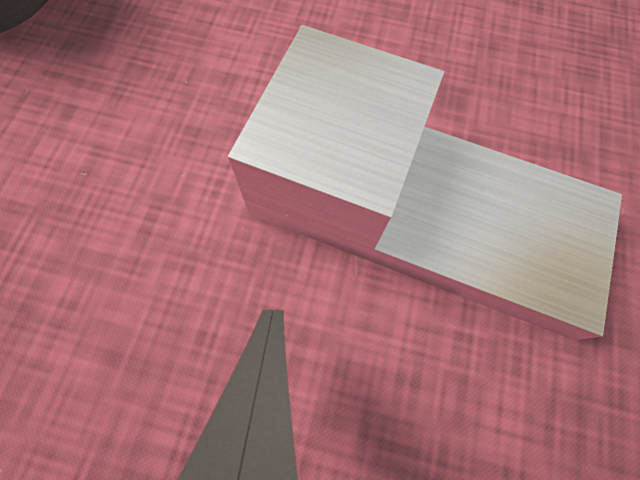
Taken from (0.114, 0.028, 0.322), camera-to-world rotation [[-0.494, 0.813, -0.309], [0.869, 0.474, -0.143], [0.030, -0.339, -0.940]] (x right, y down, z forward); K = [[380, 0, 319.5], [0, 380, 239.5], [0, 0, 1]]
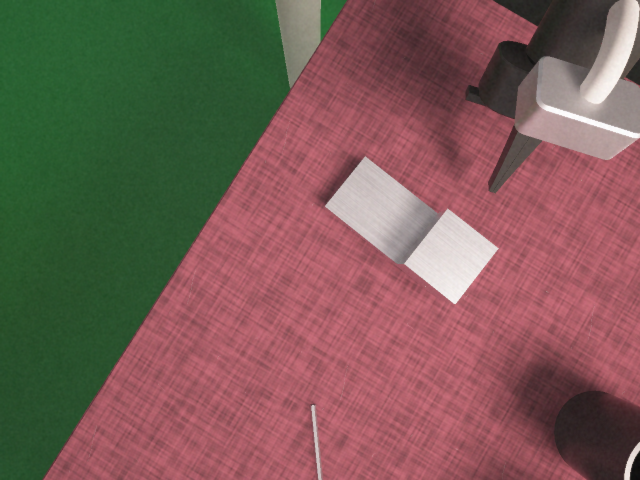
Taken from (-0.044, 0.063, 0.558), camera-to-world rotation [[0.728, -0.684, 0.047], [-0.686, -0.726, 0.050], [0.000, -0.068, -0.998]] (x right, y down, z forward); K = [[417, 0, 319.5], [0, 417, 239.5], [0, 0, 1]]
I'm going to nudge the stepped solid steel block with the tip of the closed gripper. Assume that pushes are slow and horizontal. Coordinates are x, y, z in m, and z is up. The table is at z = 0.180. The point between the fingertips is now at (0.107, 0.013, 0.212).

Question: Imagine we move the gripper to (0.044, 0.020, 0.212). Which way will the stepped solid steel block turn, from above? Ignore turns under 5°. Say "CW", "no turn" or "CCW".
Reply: no turn

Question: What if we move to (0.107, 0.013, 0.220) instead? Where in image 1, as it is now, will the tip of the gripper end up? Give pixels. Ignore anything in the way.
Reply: (271, 324)

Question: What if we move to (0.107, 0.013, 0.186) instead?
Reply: (280, 337)
